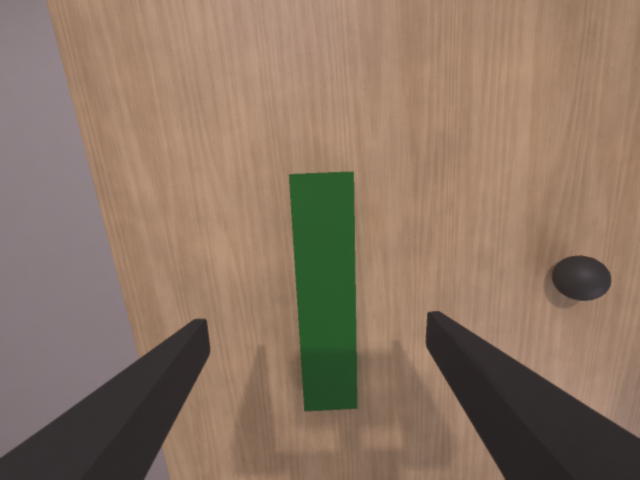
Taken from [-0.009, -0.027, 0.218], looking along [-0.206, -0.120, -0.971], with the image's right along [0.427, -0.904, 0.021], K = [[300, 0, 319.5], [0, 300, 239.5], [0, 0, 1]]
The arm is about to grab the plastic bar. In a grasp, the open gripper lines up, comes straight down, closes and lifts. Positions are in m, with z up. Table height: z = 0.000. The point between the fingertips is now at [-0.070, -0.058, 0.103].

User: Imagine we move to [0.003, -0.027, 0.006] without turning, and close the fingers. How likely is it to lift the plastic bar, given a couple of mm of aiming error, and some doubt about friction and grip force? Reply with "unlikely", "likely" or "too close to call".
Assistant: unlikely
